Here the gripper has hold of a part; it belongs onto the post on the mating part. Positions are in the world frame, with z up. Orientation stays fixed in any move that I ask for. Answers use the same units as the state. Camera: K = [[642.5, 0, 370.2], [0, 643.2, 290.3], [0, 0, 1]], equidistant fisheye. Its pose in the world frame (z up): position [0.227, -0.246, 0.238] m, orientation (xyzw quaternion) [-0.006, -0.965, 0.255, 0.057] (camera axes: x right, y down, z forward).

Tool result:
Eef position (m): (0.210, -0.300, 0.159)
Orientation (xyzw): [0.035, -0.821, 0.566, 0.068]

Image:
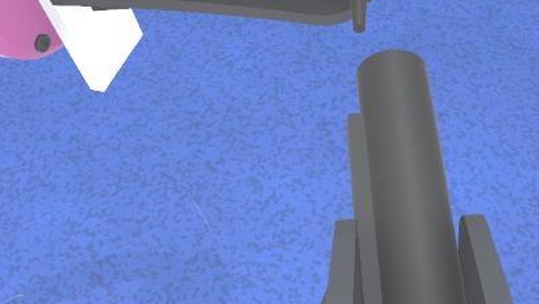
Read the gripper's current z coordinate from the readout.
0.159 m
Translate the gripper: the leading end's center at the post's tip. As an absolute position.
(0.215, -0.312, 0.159)
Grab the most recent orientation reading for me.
[0.035, -0.821, 0.566, 0.068]
